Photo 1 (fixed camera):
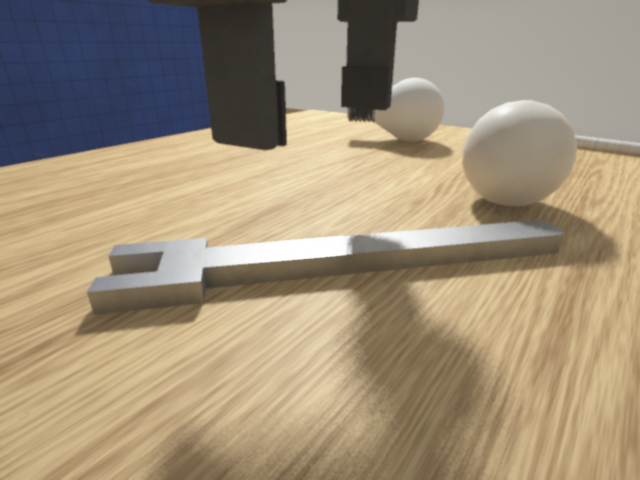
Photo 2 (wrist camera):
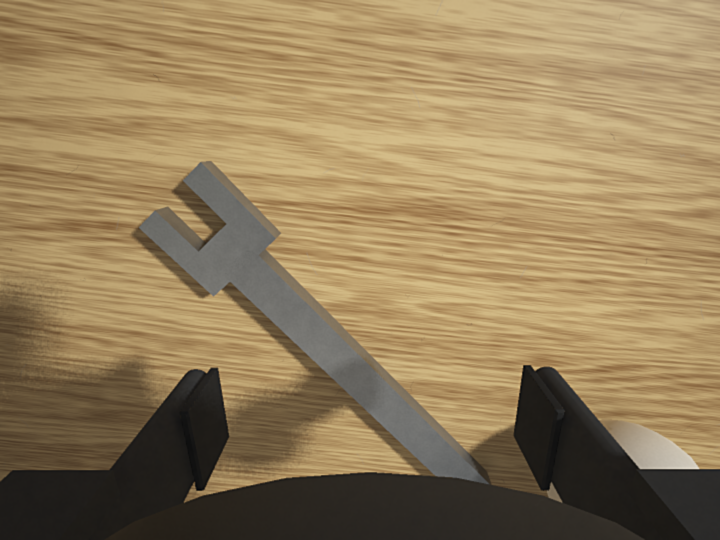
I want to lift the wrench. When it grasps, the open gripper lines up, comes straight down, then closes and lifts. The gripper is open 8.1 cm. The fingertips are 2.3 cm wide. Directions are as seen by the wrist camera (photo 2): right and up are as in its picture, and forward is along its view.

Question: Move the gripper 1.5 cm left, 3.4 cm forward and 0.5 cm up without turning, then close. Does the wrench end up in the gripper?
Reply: No

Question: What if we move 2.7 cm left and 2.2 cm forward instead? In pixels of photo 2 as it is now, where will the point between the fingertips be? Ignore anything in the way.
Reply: [288, 378]

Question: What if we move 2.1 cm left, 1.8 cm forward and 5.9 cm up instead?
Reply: [304, 202]

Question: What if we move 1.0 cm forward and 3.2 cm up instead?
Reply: [368, 286]
